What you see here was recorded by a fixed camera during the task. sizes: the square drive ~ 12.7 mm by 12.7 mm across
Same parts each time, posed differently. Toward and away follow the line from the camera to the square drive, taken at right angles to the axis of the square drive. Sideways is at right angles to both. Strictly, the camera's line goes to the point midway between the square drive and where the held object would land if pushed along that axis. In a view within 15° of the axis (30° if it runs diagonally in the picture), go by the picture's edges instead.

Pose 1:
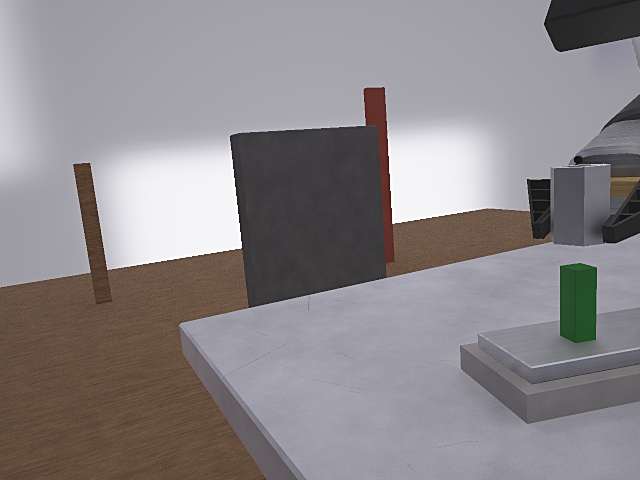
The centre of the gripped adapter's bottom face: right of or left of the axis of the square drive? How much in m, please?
0.000 m

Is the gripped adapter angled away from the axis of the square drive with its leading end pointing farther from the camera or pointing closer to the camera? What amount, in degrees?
0 deg

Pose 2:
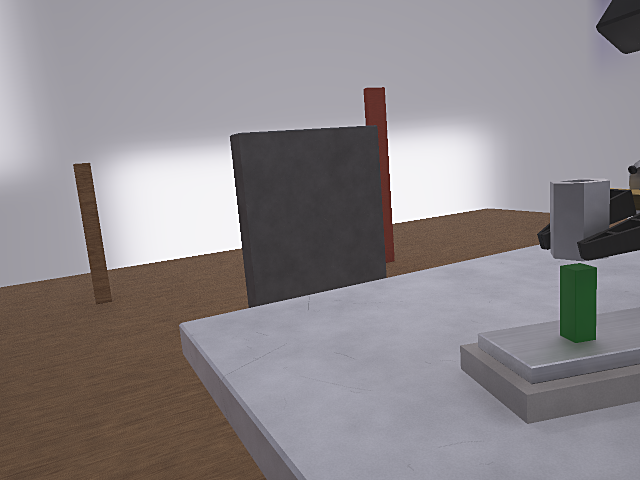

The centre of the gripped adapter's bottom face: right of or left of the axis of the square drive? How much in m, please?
0.000 m

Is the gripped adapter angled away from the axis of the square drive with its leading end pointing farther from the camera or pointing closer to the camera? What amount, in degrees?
0 deg
